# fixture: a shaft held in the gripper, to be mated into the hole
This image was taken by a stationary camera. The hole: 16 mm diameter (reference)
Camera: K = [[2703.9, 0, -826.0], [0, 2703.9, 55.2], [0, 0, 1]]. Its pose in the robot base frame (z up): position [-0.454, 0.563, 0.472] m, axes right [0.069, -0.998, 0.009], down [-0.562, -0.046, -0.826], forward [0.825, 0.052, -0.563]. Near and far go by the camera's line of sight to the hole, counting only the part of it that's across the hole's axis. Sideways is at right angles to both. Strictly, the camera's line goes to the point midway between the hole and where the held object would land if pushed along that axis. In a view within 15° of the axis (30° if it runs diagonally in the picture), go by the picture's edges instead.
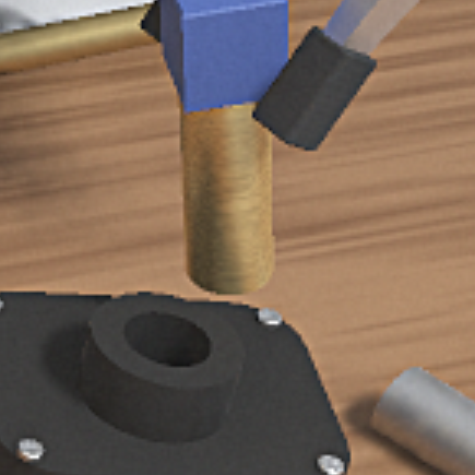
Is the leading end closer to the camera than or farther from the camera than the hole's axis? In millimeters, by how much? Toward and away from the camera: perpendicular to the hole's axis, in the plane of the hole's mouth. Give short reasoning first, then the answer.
Leading end at (228, 267), hole at (167, 339)
Gap along the axis ≈ 4.5 mm
Pushed straight in, it lands at (223, 285)
Its miss has a component of 67.1 px farther from the camera
Scale that way ≈ 3.12 px/mm
Offset = 67.1 / 3.12 = 21.5 mm
=> 21.5 mm farther

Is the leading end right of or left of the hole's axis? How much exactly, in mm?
7.0 mm right

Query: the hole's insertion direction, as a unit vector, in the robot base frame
[0.00, 0.00, -1.00]

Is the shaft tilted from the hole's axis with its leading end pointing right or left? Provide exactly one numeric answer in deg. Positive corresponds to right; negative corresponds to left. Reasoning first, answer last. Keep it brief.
Leading end at (228, 267)
50 mm back along its center line: (223, 65)
If it were straight, that would be at (292, 51)
The difference has a component of 61.7 px left
At about 5.91 px/mm, that's 61.7 / 5.91 = 10.4 mm
Its upper end leans asin(10.4 / 50) = 12° that way, so its leading end points right
=> 12

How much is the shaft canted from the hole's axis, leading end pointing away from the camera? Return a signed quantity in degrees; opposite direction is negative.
9

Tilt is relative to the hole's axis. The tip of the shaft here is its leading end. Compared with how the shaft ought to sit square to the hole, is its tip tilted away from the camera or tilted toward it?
Away from the camera

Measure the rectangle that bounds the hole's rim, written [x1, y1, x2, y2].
[123, 312, 211, 366]

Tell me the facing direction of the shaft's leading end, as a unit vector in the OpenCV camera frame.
[0.24, 0.78, 0.58]
